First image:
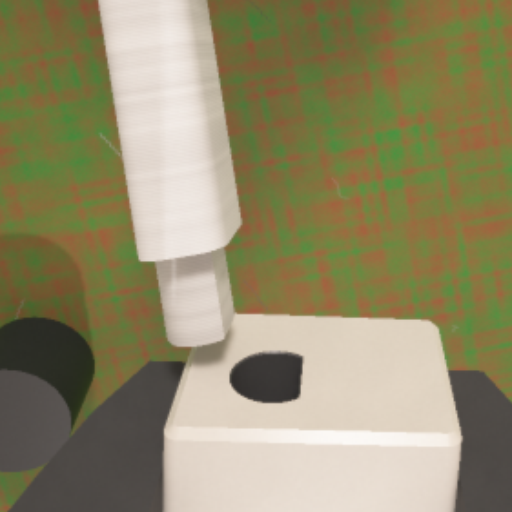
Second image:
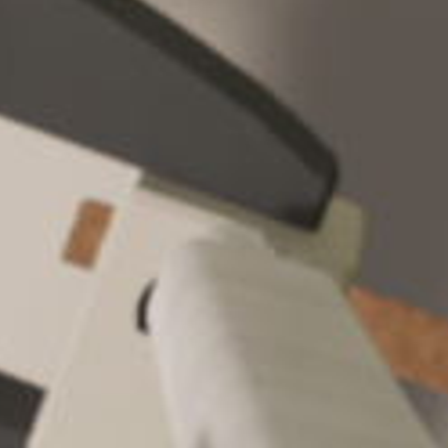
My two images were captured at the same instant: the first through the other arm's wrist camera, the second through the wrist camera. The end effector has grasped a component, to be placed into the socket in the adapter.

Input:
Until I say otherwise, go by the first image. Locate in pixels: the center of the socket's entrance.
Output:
(274, 375)
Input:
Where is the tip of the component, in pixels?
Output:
(207, 332)
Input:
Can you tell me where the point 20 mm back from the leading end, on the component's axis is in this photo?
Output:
(183, 174)
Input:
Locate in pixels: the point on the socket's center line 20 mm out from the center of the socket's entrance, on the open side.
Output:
(281, 224)
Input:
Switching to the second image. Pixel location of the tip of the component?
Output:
(228, 269)
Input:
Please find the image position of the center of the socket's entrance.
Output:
(186, 317)
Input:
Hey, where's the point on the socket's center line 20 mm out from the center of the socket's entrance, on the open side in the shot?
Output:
(151, 416)
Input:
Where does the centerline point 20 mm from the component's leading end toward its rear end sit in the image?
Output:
(256, 335)
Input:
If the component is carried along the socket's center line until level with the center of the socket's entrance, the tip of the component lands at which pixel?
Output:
(234, 252)
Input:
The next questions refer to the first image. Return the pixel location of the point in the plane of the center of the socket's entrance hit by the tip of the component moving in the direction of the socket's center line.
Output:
(207, 362)
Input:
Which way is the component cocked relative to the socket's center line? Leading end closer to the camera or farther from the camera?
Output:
Closer
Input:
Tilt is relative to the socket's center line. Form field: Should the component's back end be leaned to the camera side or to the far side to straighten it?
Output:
The back end should be leaned 13° to the camera side.
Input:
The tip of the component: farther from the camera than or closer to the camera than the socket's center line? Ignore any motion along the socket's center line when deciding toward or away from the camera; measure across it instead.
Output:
Farther
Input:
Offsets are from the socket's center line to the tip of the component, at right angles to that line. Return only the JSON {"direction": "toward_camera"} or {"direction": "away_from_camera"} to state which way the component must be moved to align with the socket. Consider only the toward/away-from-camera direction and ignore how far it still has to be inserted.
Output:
{"direction": "toward_camera"}
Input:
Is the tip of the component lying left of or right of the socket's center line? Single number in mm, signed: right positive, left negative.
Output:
-8
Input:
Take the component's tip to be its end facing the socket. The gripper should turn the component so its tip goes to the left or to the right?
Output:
So the tip goes to the left.
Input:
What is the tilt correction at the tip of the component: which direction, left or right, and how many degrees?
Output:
Left, 11°
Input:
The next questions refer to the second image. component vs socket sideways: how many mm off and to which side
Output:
3 mm, right
